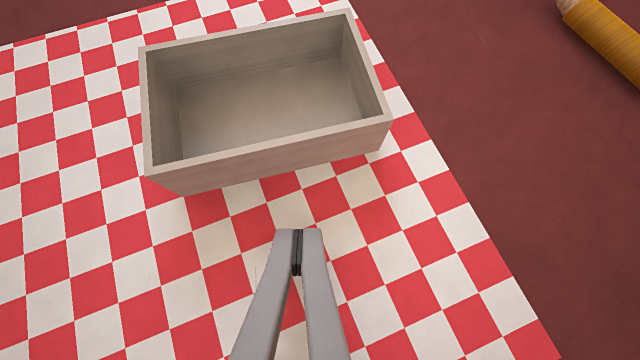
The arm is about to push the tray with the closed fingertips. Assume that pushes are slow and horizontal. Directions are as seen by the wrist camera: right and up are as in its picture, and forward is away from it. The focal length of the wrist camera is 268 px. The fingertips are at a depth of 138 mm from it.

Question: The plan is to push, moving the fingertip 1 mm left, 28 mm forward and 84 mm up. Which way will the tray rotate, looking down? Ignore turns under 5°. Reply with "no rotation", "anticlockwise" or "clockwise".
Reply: anticlockwise
